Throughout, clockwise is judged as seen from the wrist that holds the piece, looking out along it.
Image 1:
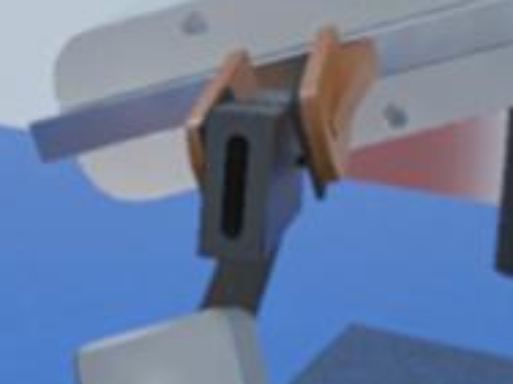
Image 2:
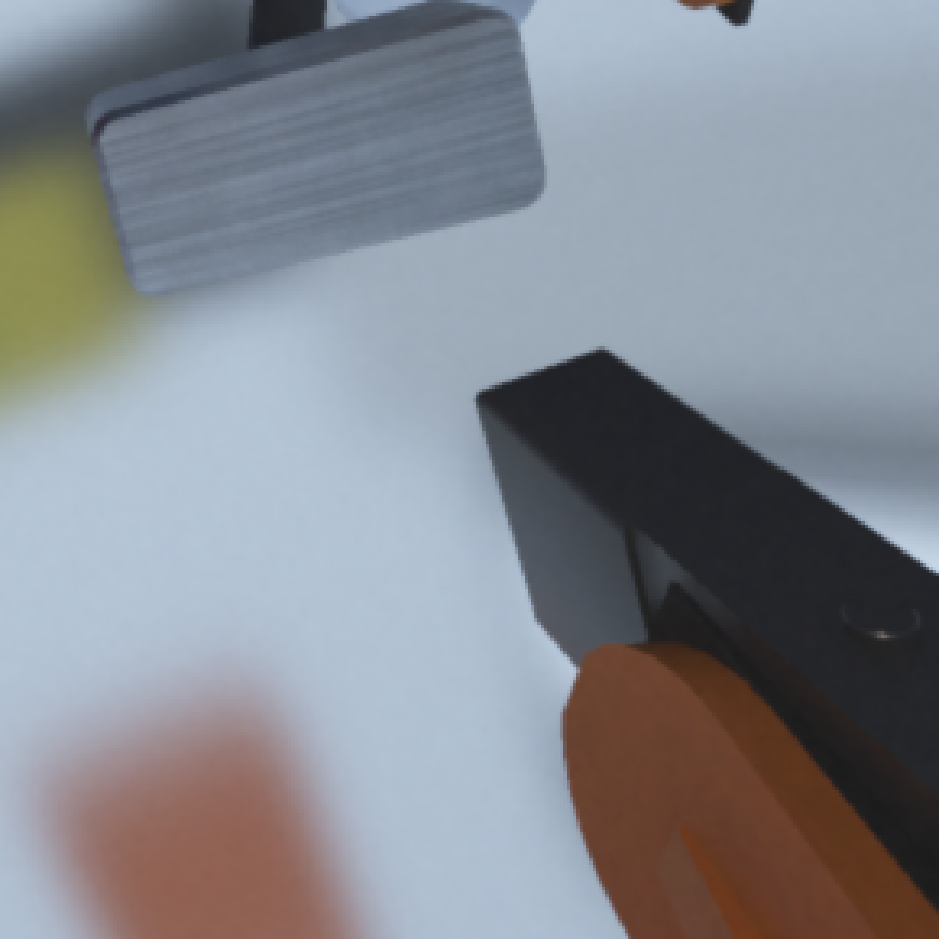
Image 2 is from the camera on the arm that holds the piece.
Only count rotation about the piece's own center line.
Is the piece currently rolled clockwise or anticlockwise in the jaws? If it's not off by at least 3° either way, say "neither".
anticlockwise
